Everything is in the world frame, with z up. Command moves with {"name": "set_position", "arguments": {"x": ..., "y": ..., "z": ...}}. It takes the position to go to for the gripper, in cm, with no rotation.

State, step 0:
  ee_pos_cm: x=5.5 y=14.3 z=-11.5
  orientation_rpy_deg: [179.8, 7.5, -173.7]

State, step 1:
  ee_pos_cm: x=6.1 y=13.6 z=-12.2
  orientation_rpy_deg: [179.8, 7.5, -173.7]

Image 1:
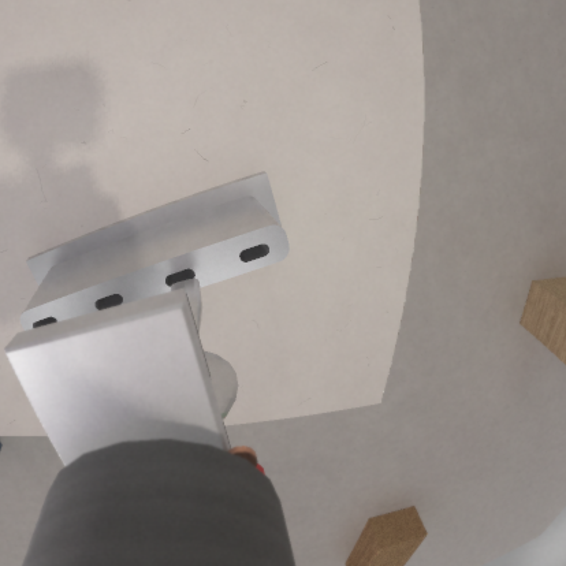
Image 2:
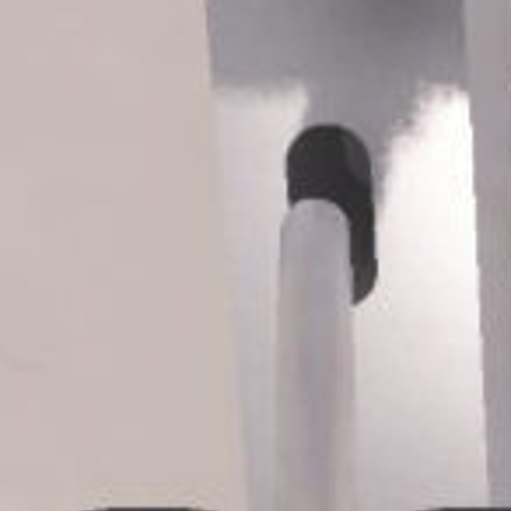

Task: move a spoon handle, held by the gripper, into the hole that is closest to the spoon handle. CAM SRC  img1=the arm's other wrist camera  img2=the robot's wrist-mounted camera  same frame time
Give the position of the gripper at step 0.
x=5.5 y=14.3 z=-11.5
